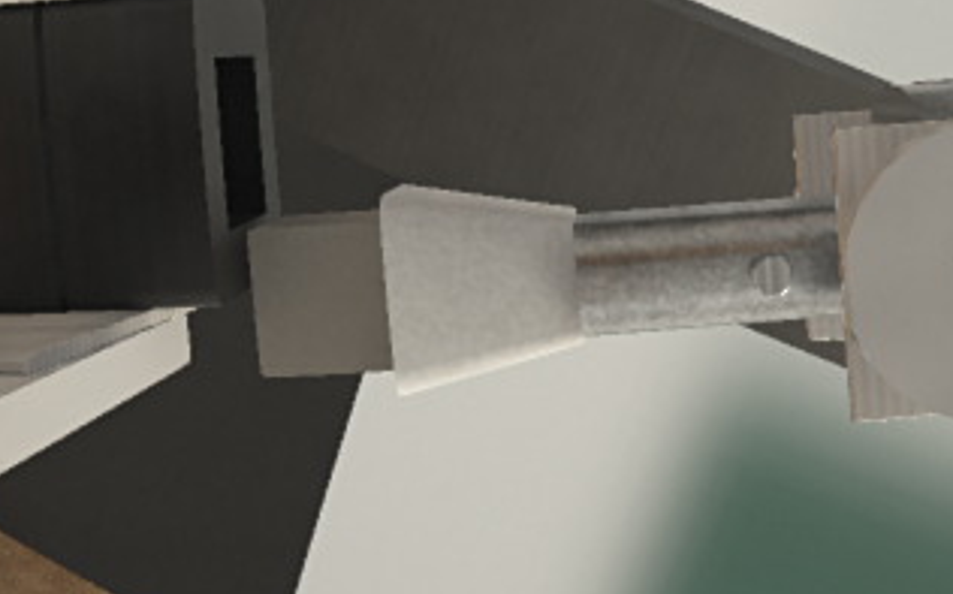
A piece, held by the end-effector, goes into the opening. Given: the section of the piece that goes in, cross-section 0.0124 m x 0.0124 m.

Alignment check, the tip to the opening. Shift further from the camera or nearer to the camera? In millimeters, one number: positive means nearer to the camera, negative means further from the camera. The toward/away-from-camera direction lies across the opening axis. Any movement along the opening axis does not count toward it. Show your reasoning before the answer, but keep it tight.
Tip at [269, 293], opening at [241, 139]
Gap along the axis ≈ 0.9 mm
Pushed straight in, it lands at [259, 294]
Its miss has a component of 6.9 px further from the camera
Scale that way ≈ 2.79 px/mm
Offset = 6.9 / 2.79 = 2.5 mm
Answer: +2.5

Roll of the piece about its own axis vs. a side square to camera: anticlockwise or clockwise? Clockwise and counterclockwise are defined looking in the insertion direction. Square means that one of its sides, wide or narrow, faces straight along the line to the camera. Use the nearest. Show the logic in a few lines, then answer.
Across its tip, its midline runs from [262, 226] to [276, 360]
Square to the camera, that would run from [264, 225] to [274, 361]
So it's rolled about 7° anticlockwise
Answer: Anticlockwise

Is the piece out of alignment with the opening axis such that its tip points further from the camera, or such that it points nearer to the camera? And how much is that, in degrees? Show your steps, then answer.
If it were straight, the piece would be seen about 76° from end-on
It's seen about 76° from end-on
Its rear end leans 76 - 76 = 0°
Answer: 0°
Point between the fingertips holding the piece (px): [818, 250]
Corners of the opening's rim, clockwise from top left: [214, 56], [254, 56], [267, 213], [228, 231]
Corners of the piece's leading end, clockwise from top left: [246, 233], [277, 219], [290, 348], [261, 373]
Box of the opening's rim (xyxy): [214, 56, 267, 231]
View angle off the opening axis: 76°
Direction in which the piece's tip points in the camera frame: [-0.99, 0.07, -0.09]
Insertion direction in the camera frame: [-0.99, 0.07, -0.09]
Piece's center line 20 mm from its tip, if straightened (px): [496, 279]
